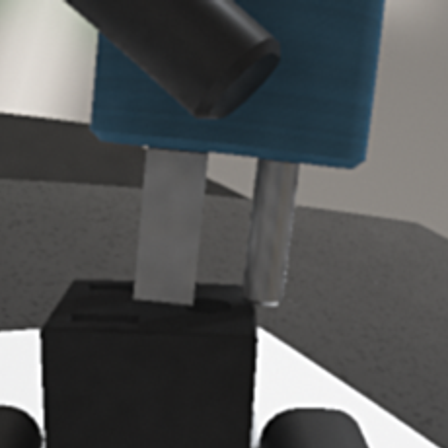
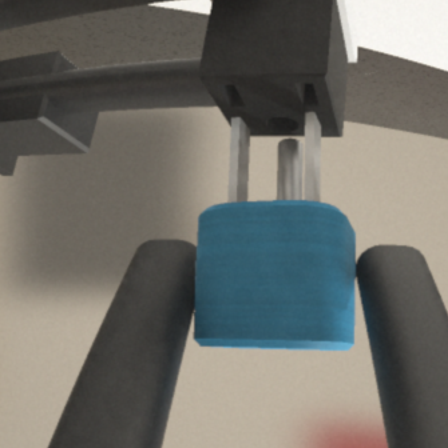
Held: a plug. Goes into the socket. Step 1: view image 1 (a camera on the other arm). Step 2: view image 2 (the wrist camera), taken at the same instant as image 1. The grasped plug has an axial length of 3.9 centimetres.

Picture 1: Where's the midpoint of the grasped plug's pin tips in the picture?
(210, 295)
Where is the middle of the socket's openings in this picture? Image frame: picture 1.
(155, 303)
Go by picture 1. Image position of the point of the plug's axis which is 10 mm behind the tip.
(219, 209)
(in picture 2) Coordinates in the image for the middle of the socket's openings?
(275, 109)
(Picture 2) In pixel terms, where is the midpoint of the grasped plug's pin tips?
(283, 130)
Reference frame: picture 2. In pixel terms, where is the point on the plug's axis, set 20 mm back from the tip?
(280, 238)
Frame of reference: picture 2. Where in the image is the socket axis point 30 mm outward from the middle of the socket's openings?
(256, 280)
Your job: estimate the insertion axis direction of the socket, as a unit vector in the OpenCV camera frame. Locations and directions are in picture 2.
[0.10, -0.99, 0.13]
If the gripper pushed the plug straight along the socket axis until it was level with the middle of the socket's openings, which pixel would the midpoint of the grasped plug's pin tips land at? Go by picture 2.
(284, 125)
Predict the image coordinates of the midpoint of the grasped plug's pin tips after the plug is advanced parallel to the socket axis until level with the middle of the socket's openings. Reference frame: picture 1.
(209, 304)
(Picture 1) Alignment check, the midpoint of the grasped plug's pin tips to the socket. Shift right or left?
left
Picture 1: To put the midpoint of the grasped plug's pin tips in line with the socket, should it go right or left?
left
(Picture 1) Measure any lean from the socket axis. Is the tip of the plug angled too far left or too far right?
Too far left
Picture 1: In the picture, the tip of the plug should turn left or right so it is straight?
right
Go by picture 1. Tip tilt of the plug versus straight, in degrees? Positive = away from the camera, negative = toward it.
-3°
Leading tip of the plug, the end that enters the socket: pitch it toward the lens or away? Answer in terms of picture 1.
Away
